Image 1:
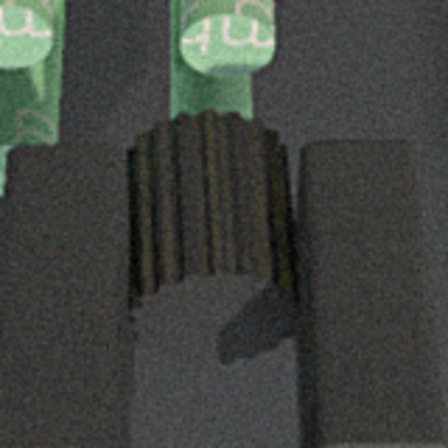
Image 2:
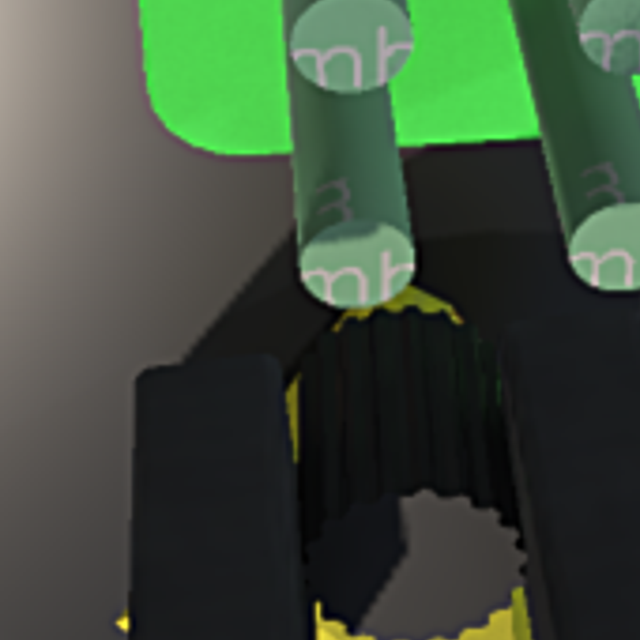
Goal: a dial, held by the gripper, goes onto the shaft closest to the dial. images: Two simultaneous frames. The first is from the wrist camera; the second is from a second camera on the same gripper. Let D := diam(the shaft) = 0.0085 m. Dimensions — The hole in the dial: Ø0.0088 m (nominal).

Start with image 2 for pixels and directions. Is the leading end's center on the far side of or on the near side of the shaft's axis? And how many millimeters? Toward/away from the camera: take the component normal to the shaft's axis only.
0.3 mm to the near side
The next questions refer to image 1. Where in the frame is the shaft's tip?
(227, 46)
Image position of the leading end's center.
(206, 161)
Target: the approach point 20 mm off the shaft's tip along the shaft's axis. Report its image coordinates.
(231, 226)
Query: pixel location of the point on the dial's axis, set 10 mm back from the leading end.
(212, 256)
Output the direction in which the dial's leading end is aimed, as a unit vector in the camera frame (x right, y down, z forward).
[-0.06, -0.84, 0.55]
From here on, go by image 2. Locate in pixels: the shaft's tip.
(357, 264)
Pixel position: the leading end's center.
(400, 381)
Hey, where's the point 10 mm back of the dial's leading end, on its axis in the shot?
(408, 493)
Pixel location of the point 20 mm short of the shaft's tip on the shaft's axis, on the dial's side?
(380, 467)
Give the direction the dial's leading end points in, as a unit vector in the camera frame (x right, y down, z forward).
[-0.03, -0.52, 0.86]
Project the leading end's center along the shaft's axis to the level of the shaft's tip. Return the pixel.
(384, 257)
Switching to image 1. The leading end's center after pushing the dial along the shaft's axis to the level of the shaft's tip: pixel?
(205, 49)
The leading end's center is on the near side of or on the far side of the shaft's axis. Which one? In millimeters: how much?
0.3 mm to the far side
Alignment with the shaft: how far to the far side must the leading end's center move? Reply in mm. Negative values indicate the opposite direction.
-0.3
